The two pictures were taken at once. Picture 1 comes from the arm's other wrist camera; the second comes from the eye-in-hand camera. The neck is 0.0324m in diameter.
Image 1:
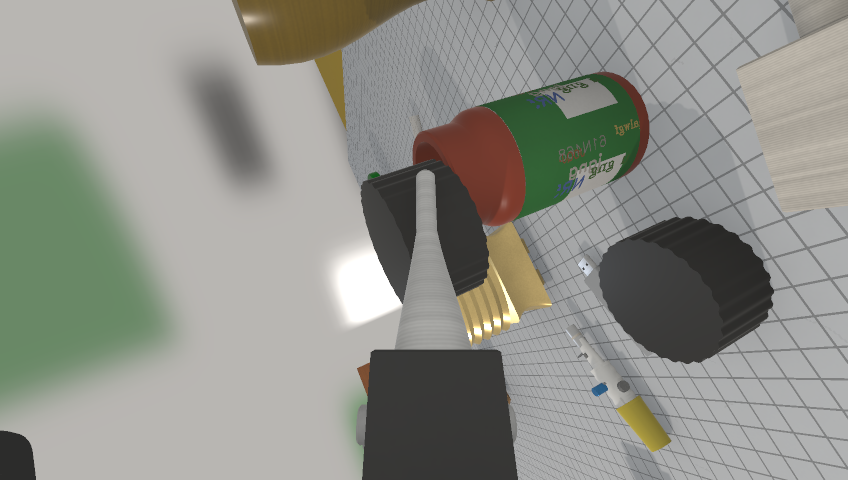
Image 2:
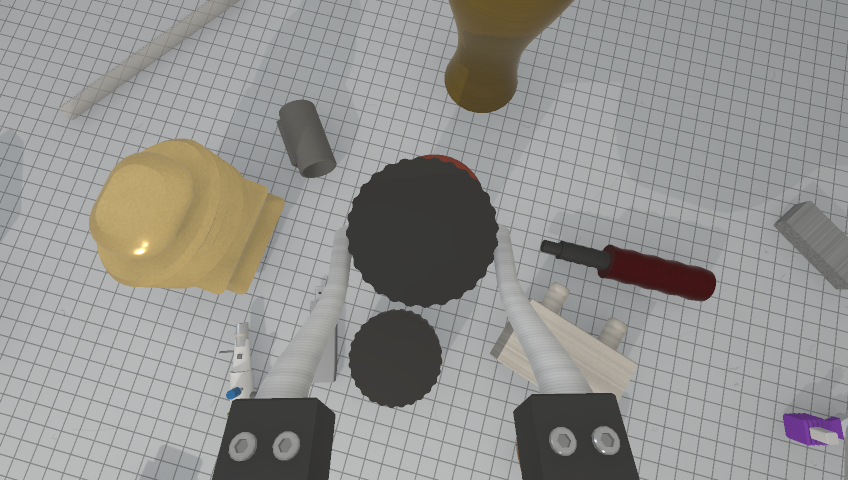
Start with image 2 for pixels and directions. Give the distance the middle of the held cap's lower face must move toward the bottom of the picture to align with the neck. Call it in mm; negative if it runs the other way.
-12.5

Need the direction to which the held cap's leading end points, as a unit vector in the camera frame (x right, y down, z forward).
[-0.02, 0.13, 0.99]

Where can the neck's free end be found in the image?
[434, 201]

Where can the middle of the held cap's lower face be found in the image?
[421, 240]

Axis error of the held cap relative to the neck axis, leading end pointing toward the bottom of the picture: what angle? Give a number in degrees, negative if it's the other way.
-1

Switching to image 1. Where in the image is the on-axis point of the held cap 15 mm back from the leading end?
[404, 242]

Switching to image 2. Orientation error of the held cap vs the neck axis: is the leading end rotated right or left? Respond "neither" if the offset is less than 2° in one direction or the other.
neither

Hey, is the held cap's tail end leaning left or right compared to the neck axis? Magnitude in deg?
right, 1°

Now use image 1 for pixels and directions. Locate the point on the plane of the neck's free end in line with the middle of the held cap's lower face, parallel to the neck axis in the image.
[452, 223]

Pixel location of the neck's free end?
[434, 185]

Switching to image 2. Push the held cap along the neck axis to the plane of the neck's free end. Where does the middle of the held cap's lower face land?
[421, 240]

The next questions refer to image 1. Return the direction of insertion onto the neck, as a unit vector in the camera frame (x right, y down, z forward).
[0.90, -0.34, 0.28]

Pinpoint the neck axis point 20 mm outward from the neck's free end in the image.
[372, 206]

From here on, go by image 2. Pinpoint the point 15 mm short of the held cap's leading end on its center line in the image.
[422, 233]

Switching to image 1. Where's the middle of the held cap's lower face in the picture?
[450, 224]

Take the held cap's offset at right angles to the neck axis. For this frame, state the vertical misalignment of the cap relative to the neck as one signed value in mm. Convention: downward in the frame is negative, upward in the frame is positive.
-12.6 mm

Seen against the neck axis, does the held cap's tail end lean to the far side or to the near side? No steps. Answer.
near side

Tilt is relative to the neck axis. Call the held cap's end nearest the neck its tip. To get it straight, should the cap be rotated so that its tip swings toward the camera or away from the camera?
Toward the camera
